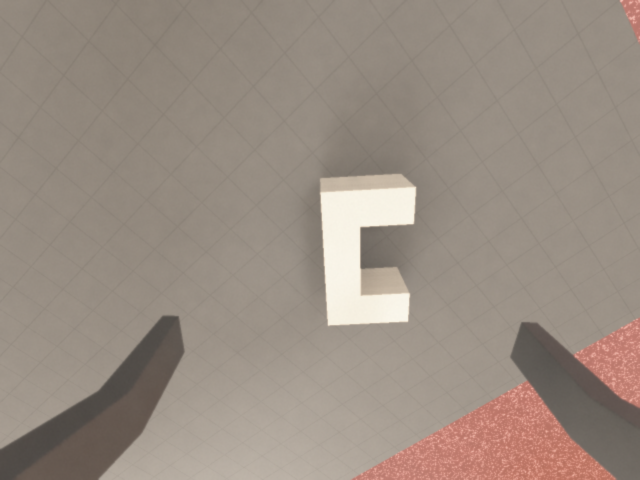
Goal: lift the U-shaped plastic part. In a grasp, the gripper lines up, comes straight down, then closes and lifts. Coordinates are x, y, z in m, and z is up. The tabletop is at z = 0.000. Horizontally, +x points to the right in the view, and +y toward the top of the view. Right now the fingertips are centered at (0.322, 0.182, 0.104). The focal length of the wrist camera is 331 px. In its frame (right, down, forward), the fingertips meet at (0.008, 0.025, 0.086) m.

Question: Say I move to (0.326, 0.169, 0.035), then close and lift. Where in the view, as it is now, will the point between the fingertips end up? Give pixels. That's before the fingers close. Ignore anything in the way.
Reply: (344, 260)

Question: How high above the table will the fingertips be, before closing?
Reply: 0.035 m

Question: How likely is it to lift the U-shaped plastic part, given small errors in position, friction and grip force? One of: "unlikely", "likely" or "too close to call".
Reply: unlikely
